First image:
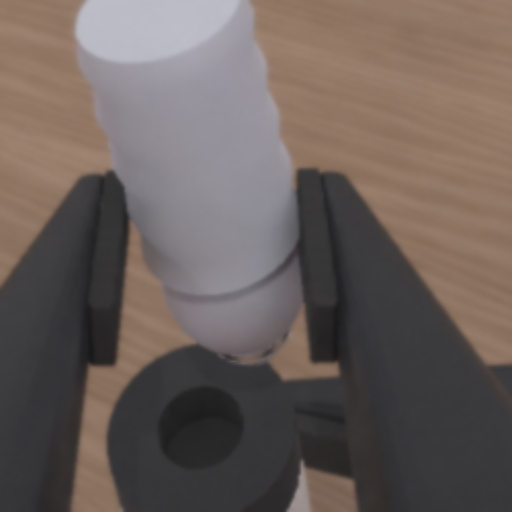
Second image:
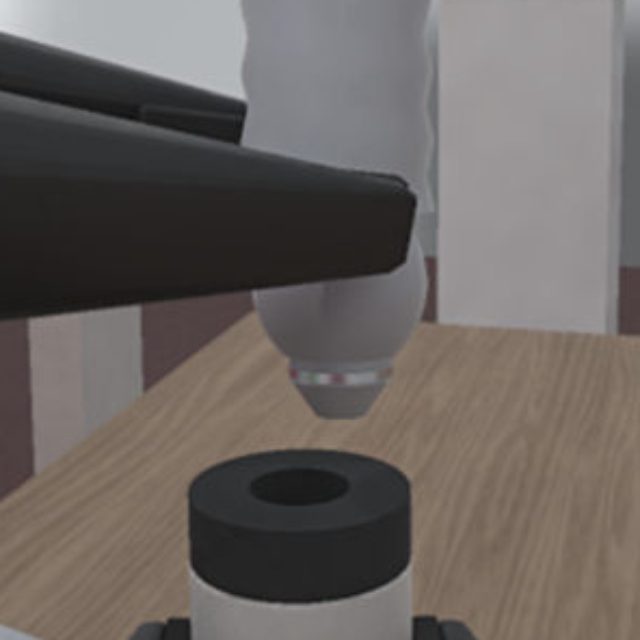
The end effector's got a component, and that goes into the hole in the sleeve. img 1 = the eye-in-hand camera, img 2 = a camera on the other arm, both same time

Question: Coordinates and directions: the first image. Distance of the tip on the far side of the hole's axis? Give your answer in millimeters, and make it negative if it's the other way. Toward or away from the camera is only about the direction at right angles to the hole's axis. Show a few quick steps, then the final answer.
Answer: The first image: tip at (256, 347), hole at (200, 426)
The second image: tip at (340, 413), hole at (299, 486)
Let g be the gap along the axis, d the offset away from the first image's camera, and s the offset to the right in the first image
s ≈ 7.6 mm
In the first image it looks 5.7 mm out along the axis: 0.59 g + 0.81 d - 0.04 s = 5.7
In the second image it looks 6.1 mm out along the axis: 0.93 g + 0.14 d - 0.33 s = 6.1
Solving: g = 9.1 mm, d = 0.8 mm
Answer: 0.8
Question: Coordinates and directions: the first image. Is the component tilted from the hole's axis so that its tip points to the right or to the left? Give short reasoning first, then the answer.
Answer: Tip at (256, 347)
30 mm back along its center line: (194, 133)
If it were straight, that would be at (219, 134)
The difference has a component of 23.5 px to the left
At about 10.39 px/mm, that's 23.5 / 10.39 = 2.3 mm
Its rear end leans asin(2.3 / 30) = 4° that way, so its tip points to the right
Answer: right
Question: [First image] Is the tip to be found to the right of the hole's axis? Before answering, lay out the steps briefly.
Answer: Tip at (256, 347), hole at (200, 426)
Gap along the axis ≈ 9.0 mm
Pushed straight in, it lands at (266, 402)
Its miss has a component of 69.5 px to the right
Scale that way ≈ 9.14 px/mm
Offset = 69.5 / 9.14 = 7.6 mm
Answer: yes
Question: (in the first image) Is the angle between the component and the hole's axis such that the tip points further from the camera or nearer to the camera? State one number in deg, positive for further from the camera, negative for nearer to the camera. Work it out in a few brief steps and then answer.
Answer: Tip at (256, 347)
30 mm back along its center line: (194, 133)
If it were straight, that would be at (219, 134)
The difference has a component of 7.7 px further from the camera
At about 7.28 px/mm, that's 7.7 / 7.28 = 1.1 mm
Its rear end leans asin(1.1 / 30) = 2° that way, so its tip points nearer to the camera
Answer: -2
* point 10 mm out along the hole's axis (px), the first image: (187, 364)
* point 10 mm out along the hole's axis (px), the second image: (297, 382)
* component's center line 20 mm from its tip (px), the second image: (337, 186)
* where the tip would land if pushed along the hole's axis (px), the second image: (342, 513)
